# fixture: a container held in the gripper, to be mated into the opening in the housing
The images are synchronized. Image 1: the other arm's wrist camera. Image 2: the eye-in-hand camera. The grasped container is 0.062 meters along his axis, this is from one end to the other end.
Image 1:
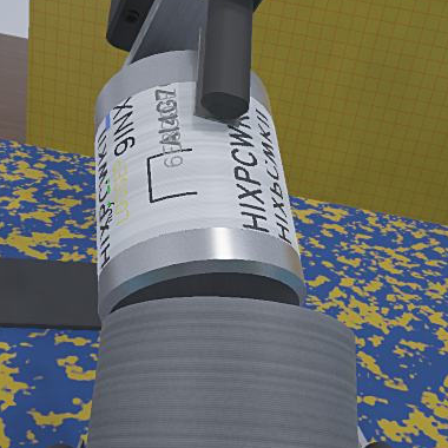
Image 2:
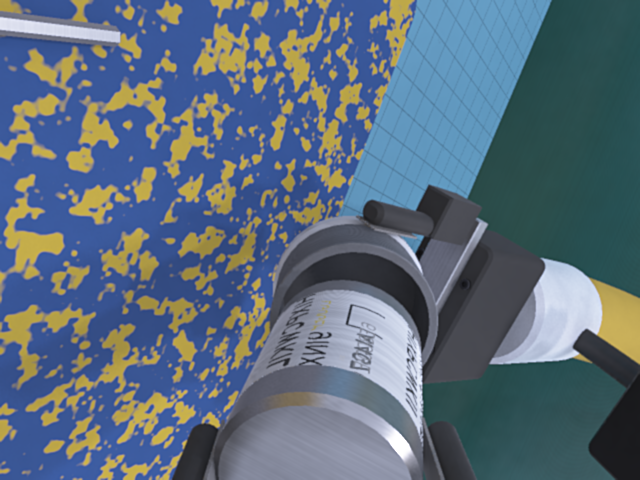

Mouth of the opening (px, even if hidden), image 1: (227, 336)
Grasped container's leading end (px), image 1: (204, 316)
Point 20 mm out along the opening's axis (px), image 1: (231, 255)
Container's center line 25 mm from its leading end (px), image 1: (194, 224)
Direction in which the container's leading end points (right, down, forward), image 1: [0.11, 0.87, -0.48]
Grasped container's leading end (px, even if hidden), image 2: (346, 344)
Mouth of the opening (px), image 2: (353, 325)
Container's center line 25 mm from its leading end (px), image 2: (336, 389)
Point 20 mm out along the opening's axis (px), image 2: (357, 351)
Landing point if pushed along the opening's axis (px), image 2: (346, 338)
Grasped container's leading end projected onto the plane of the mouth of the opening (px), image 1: (203, 335)
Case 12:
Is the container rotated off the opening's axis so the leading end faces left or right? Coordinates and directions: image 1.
Right
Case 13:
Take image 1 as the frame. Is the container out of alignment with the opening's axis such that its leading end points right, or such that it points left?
Right
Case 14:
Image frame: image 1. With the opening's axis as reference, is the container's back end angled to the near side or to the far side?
Far side
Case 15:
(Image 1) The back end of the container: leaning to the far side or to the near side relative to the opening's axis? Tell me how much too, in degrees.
6 degrees to the far side
